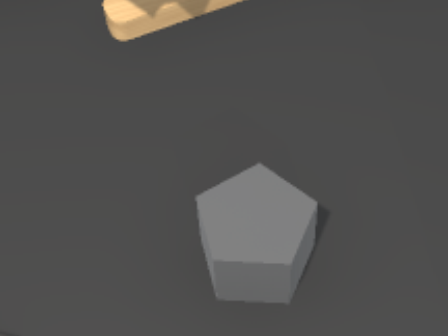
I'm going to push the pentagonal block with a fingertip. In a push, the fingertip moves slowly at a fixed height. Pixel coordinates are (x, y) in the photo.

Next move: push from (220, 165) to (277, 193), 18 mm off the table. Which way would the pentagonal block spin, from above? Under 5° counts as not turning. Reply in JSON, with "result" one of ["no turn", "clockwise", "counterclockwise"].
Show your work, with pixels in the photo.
In the photo, it goes mostly right.
The center of mass is at (255, 237).
The push's line passes above the center of mass.
Pushing right, above the center of mass, turns it clockwise.
Answer: {"result": "clockwise"}
